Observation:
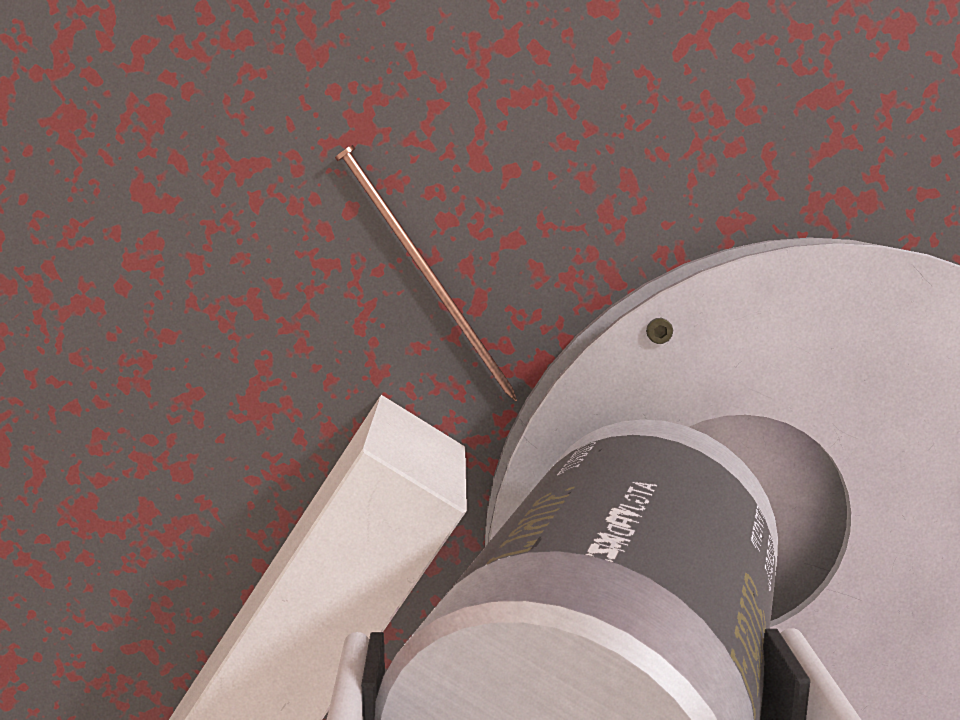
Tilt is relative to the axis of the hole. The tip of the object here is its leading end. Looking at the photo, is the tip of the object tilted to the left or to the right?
To the right.
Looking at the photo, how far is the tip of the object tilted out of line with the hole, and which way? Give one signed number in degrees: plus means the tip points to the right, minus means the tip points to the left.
22°
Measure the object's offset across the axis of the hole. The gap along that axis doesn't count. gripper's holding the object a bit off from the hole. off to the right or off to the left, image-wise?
to the left
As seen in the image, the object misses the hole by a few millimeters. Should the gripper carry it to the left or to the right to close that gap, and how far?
To the right, 25 mm
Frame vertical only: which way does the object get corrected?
Toward the bottom
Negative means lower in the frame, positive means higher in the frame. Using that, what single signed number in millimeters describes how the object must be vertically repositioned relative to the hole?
-8 mm
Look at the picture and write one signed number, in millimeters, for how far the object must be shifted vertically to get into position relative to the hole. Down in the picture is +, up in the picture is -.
+8 mm
